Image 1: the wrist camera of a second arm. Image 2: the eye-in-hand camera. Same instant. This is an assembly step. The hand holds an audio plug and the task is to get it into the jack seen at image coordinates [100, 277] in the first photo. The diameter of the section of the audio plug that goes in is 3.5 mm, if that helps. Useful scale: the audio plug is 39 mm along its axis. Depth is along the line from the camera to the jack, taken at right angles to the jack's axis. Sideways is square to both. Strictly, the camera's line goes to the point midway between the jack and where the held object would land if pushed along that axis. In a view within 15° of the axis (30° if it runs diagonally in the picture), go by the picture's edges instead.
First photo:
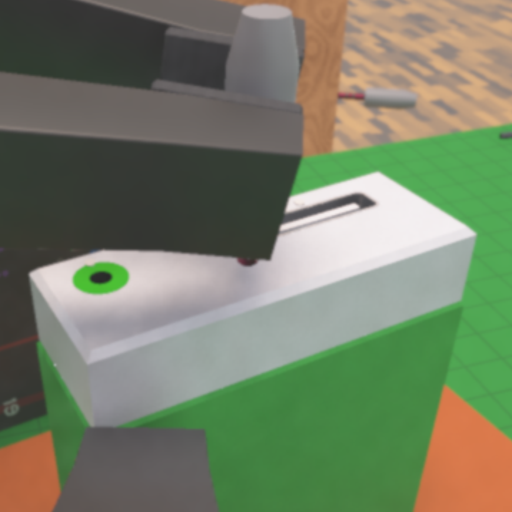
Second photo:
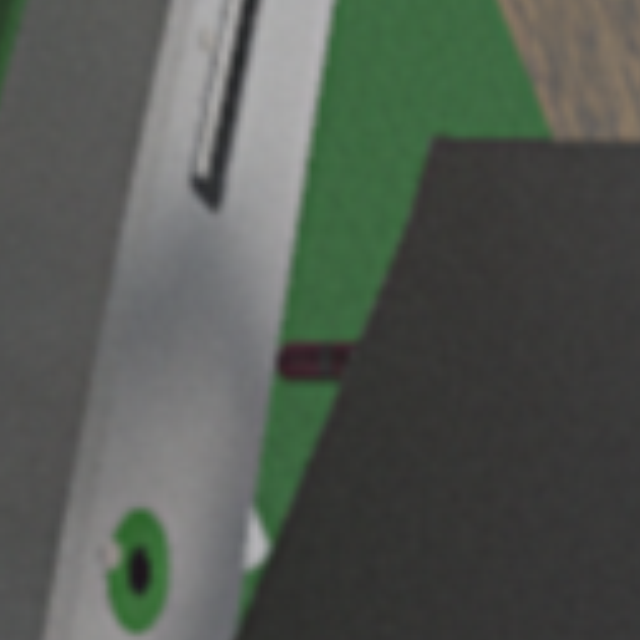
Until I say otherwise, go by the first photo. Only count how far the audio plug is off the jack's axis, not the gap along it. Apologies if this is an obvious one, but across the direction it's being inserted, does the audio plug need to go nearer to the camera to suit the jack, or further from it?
further
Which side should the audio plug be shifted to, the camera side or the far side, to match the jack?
The far side, 1.3 mm.
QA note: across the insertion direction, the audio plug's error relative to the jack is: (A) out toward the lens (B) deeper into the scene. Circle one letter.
A
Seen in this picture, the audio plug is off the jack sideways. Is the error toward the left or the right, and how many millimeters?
Toward the right, 24.0 mm
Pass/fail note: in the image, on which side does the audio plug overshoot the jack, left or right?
Right
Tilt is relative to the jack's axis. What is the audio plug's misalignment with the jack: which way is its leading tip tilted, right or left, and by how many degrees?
Left, 1.7 degrees
